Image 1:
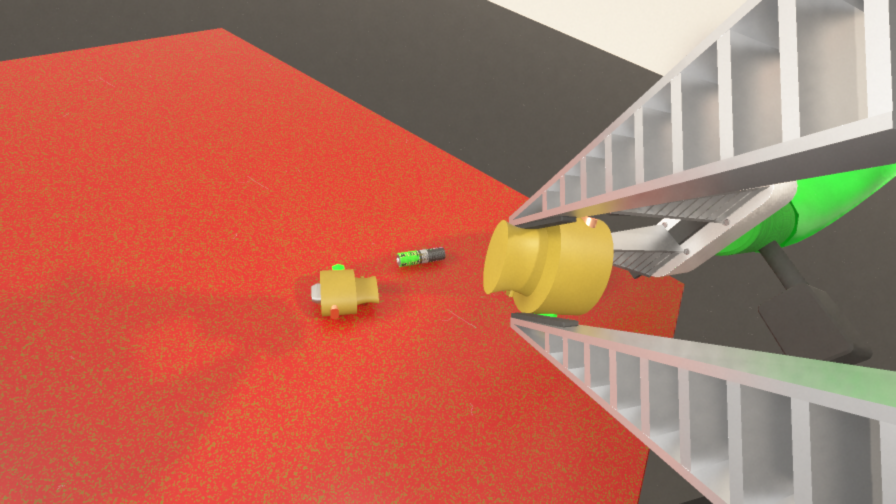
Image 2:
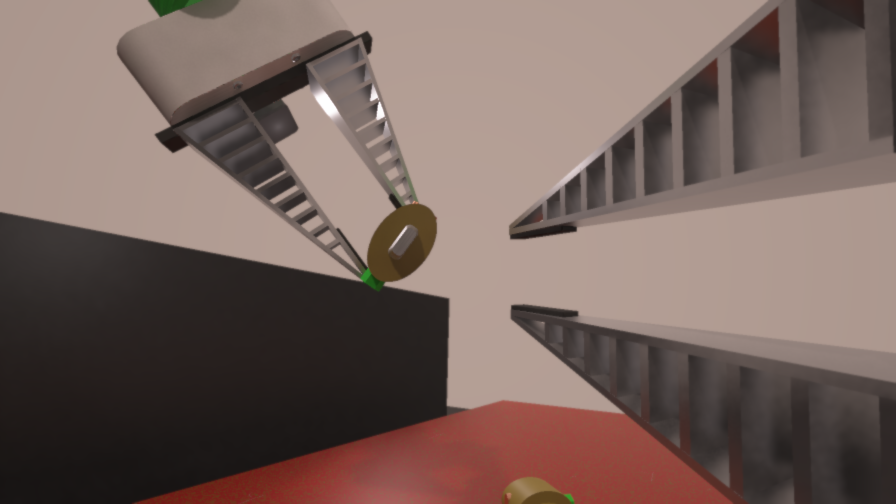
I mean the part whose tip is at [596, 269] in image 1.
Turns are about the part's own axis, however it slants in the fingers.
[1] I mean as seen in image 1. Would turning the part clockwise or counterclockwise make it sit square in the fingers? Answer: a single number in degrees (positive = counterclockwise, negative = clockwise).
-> 19
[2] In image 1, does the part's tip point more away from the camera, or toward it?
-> away
